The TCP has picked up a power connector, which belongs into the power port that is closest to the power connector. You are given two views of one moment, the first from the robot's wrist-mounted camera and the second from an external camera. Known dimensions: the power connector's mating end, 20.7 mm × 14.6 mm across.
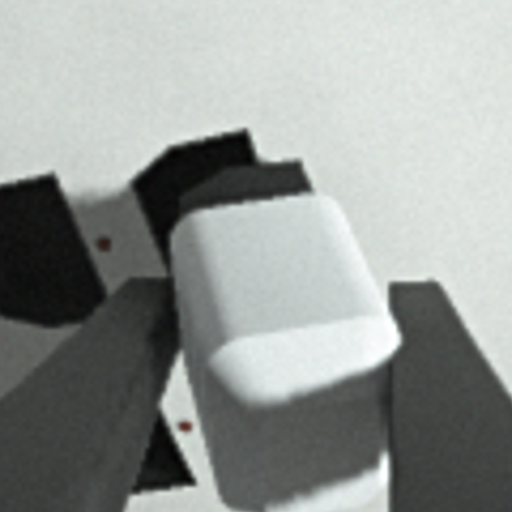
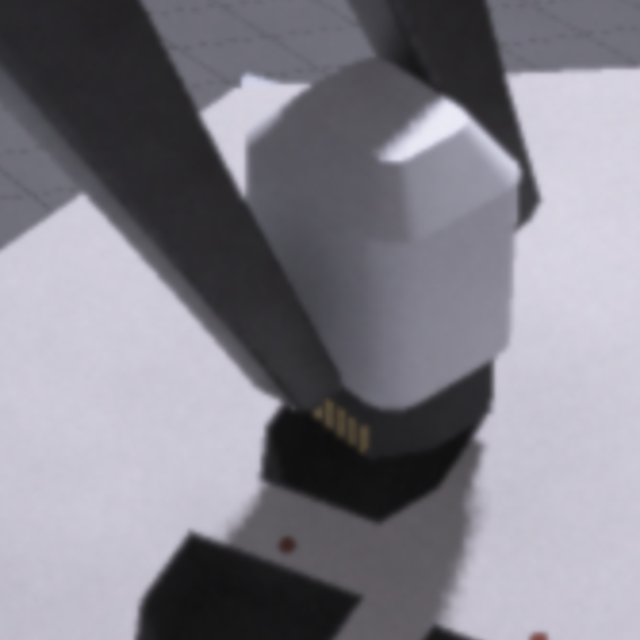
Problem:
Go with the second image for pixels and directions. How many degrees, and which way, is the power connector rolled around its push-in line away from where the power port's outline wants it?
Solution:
15° clockwise.
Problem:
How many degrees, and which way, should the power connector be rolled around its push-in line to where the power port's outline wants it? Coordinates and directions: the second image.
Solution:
15° counterclockwise.
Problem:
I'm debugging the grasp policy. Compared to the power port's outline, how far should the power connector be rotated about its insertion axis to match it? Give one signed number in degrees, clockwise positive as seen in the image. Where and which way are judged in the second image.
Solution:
-15°
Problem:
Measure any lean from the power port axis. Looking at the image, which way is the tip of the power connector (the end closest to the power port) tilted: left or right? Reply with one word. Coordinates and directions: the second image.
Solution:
left
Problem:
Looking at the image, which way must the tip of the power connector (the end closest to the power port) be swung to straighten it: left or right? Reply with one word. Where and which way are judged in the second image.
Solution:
right
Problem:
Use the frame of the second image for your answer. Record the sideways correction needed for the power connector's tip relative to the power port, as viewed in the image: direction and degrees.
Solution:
Right, 16°
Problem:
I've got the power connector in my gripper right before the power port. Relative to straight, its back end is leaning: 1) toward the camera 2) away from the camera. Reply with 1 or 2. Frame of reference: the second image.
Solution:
2
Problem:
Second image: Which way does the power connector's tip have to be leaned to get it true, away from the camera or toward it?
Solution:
Away
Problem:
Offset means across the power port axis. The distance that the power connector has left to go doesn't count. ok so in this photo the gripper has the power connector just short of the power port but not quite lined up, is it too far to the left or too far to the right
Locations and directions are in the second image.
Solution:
too far to the right
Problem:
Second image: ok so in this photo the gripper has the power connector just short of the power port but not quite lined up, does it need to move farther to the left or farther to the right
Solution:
farther to the left
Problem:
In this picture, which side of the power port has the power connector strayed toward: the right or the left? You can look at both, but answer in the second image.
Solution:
It has strayed toward the right.
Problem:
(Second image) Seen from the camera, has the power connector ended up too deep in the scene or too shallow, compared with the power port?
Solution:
Too deep
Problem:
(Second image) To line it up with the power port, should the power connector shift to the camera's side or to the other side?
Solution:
the camera's side
